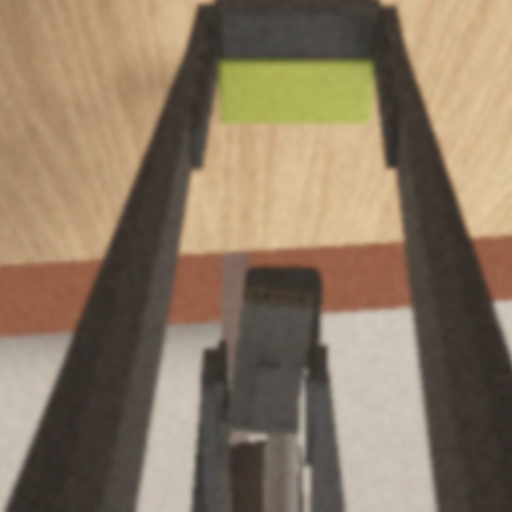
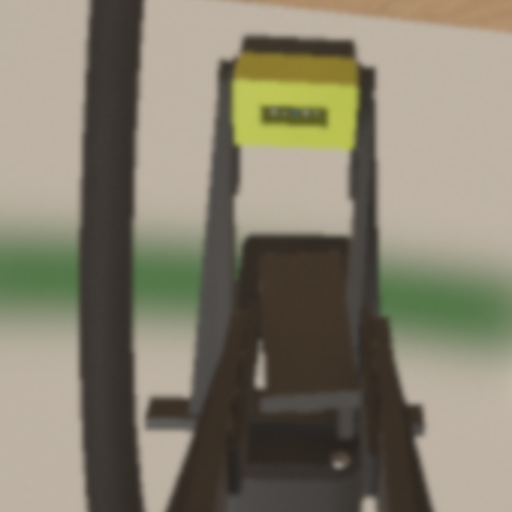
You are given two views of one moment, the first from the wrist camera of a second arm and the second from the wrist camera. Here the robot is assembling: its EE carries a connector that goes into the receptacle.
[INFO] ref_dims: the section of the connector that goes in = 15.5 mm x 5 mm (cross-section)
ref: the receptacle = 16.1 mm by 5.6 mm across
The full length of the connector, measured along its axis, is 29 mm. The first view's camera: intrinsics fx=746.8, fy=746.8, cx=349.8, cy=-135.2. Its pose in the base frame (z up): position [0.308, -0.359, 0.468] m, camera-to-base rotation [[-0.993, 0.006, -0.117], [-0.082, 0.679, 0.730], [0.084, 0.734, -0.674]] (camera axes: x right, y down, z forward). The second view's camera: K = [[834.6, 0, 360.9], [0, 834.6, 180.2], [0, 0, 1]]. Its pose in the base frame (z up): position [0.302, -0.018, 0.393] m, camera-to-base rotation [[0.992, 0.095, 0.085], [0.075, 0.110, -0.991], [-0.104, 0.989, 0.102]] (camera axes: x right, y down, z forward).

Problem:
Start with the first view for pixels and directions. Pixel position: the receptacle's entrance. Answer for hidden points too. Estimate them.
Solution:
(296, 95)
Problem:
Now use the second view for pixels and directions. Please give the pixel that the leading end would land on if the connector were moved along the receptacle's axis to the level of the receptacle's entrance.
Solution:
(307, 117)
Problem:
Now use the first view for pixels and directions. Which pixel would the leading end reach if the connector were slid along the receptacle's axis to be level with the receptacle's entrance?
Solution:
(281, 96)
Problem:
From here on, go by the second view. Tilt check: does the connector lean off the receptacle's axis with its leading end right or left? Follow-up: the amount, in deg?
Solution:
left, 6.8°
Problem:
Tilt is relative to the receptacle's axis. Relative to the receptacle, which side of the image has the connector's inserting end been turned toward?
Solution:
Left
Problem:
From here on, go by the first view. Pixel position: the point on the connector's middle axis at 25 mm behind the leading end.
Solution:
(263, 402)
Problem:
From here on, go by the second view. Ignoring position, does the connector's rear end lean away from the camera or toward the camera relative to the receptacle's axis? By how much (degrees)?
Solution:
away, 10.1°
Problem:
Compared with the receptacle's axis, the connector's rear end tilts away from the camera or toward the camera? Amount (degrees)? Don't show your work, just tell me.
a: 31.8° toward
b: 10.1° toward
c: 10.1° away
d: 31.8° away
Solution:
c
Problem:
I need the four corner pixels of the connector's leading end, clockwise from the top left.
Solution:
(258, 254), (340, 250), (338, 266), (258, 270)
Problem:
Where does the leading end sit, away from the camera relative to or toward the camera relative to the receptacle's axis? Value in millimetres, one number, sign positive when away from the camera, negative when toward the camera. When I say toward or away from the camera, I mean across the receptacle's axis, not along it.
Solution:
0
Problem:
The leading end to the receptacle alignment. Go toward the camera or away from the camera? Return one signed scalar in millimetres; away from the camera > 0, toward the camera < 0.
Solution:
0
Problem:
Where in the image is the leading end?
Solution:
(299, 260)
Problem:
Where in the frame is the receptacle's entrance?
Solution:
(294, 116)
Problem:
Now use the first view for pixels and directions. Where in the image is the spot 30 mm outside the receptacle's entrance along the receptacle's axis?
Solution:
(293, 220)
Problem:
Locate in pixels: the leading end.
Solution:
(278, 296)
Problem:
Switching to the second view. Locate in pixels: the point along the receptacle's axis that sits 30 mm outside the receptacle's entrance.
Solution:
(288, 194)
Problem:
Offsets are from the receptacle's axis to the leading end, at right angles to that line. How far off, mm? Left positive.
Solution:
-3 mm
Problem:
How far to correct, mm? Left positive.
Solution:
3 mm
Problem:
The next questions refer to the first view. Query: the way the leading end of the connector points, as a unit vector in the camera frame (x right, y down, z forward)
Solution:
[0.14, -0.99, -0.09]
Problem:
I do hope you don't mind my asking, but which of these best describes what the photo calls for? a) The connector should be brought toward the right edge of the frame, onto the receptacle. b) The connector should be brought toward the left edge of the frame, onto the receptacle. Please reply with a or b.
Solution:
a
